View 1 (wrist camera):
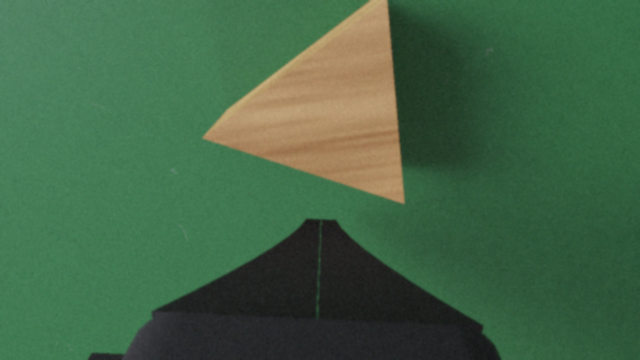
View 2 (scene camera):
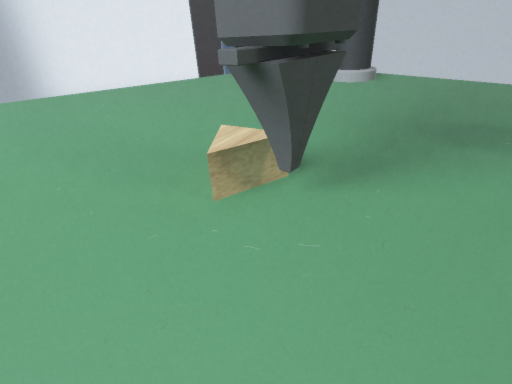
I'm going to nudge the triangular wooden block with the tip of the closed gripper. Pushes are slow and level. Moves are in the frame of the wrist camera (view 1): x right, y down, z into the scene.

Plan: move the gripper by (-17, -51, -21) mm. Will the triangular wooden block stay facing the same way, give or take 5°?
No.

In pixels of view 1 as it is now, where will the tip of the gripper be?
(261, 54)

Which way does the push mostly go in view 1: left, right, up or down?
up

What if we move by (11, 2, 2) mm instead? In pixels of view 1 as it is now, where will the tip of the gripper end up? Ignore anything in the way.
(352, 234)

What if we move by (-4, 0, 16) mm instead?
(310, 223)
